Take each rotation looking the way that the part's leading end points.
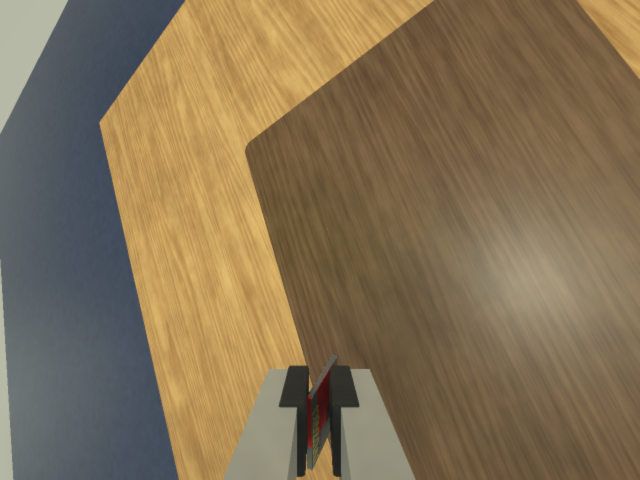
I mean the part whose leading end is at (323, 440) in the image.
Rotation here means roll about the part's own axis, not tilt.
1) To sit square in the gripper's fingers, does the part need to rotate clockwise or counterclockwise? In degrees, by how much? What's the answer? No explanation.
counterclockwise, 25.1°

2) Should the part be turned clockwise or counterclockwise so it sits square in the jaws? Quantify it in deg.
counterclockwise, 25.1°
